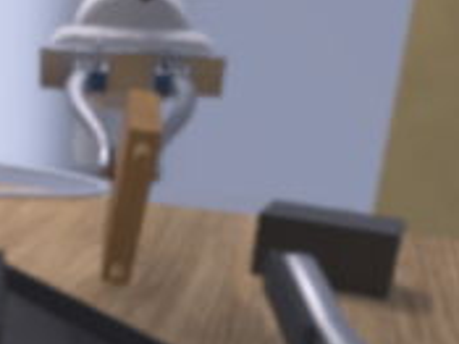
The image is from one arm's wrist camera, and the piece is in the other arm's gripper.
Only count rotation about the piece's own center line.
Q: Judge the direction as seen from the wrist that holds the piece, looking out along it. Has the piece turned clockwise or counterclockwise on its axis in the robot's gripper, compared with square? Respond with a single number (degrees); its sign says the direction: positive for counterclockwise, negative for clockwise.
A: 6.1
